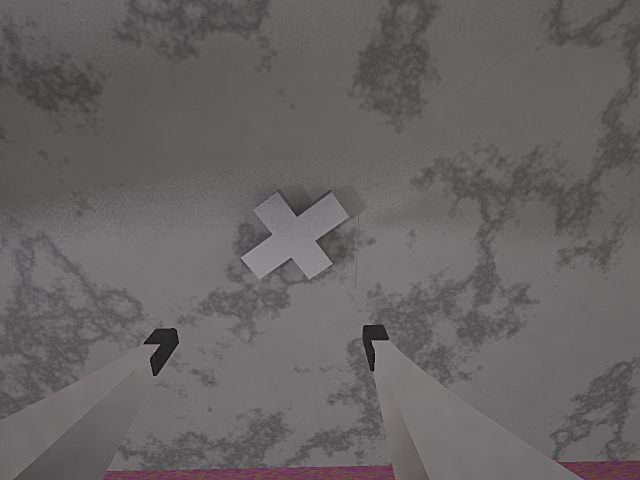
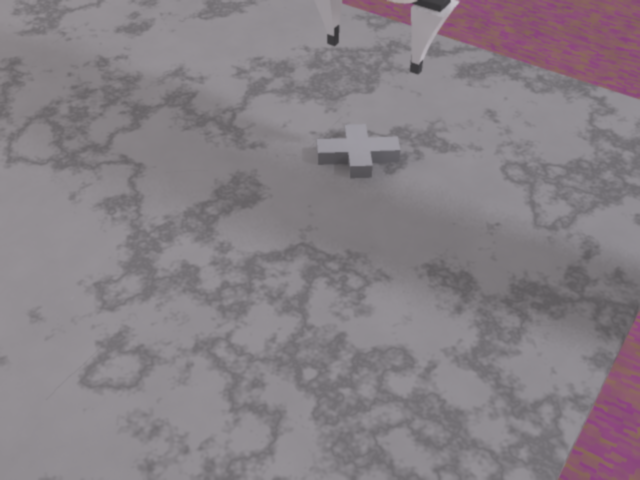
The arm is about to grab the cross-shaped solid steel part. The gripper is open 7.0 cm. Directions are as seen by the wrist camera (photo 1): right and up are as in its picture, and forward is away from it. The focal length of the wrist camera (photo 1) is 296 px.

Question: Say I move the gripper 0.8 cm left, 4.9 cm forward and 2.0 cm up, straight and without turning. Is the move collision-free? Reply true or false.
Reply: true

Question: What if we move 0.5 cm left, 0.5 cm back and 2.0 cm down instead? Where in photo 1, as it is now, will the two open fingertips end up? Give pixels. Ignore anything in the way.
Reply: (157, 394) and (350, 390)

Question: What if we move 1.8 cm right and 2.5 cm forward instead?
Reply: (242, 317) and (392, 315)

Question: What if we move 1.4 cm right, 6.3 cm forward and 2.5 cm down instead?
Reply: (253, 343) and (371, 341)

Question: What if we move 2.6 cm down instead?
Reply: (178, 403) and (362, 399)

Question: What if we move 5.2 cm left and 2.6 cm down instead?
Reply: (41, 405) and (227, 400)

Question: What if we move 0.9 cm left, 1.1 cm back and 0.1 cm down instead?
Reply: (136, 348) and (340, 344)

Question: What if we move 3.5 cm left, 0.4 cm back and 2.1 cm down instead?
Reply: (78, 396) and (269, 392)

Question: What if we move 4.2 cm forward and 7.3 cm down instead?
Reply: (216, 449) and (351, 446)
